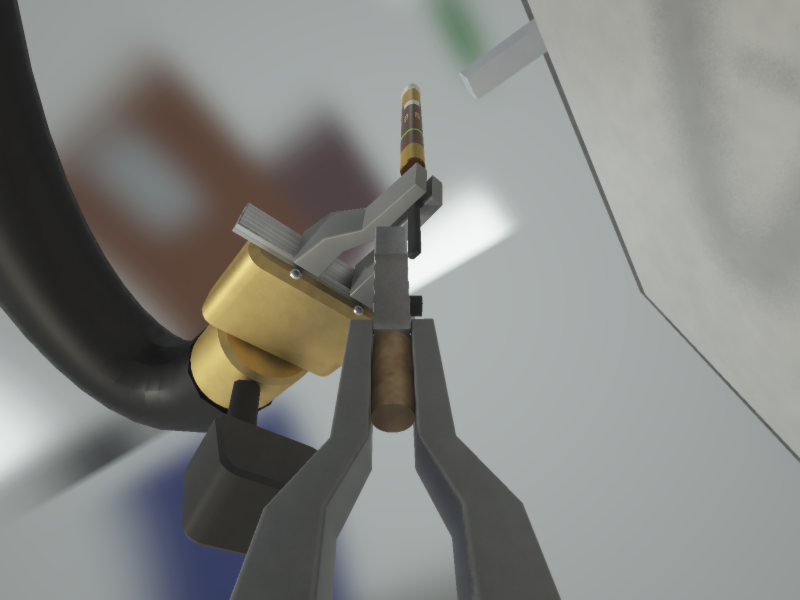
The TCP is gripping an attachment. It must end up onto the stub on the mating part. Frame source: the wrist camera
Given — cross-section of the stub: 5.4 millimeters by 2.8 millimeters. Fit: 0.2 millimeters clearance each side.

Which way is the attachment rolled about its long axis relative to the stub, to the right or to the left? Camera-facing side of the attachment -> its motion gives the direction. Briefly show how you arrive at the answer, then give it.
Across its leading end, its midline runs from (375, 242) to (406, 241)
Matched to the stub, that would run from (378, 234) to (402, 249)
So it's rolled about 40° to the left
So: left
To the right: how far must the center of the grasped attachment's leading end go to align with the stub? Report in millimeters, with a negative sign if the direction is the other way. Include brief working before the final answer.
Leading end at (390, 242), stub at (414, 255)
Gap along the axis ≈ 2.5 mm
Pushed straight on, it lands at (391, 237)
Its miss has a component of 23.8 px to the left
Scale that way ≈ 3.09 px/mm
Offset = 23.8 / 3.09 = 7.7 mm
So: 7.7
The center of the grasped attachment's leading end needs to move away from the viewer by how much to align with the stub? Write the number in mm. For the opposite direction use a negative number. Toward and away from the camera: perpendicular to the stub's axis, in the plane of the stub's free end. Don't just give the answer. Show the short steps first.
Leading end at (390, 242), stub at (414, 255)
Gap along the axis ≈ 2.5 mm
Pushed straight on, it lands at (391, 237)
Its miss has a component of 17.5 px toward the viewer
Scale that way ≈ 2.52 px/mm
Offset = 17.5 / 2.52 = 6.9 mm
So: 6.9
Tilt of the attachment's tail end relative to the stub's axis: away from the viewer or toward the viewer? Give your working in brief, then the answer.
Leading end at (390, 242)
50 mm back along its center line: (392, 373)
If it were straight, that would be at (385, 369)
The difference has a component of 4.2 px away from the viewer
At about 2.68 px/mm, that's 4.2 / 2.68 = 1.6 mm
Its tail end leans asin(1.6 / 50) = 2° that way, so its leading end points toward the viewer
So: away
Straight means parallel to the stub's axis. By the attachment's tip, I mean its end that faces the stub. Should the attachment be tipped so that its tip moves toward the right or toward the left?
Its tip should move toward the right.
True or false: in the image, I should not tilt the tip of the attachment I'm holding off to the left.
True
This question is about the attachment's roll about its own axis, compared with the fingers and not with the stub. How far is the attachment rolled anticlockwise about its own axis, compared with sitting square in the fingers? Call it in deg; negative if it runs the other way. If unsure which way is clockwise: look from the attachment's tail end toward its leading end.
0
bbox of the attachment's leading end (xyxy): [375, 225, 406, 257]
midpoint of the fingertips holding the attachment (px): (392, 340)
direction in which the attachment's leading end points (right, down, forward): [-0.02, -0.71, 0.71]
